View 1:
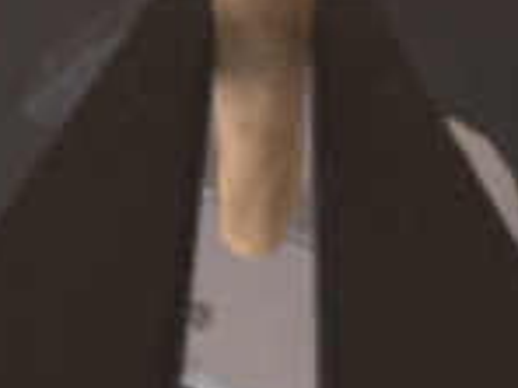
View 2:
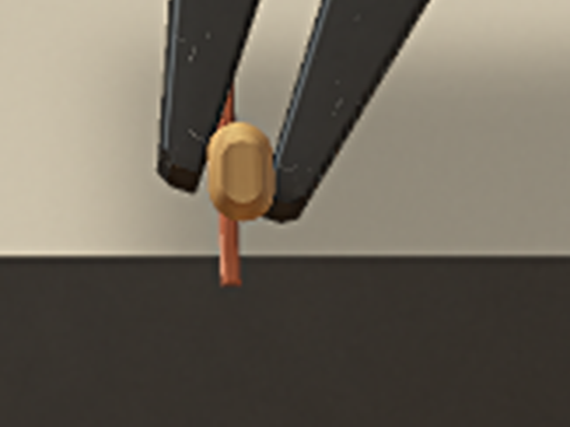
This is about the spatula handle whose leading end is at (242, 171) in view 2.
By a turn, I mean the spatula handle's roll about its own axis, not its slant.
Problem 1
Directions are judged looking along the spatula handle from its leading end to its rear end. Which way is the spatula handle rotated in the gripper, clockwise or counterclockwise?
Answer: counterclockwise

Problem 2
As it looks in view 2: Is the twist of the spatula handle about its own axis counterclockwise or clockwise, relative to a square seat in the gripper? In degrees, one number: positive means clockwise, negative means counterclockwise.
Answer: -19

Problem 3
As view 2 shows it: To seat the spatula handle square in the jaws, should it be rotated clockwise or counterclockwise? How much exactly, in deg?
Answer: 19° clockwise

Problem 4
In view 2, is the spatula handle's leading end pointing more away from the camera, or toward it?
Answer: toward

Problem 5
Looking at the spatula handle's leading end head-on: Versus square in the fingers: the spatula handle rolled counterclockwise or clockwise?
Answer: counterclockwise
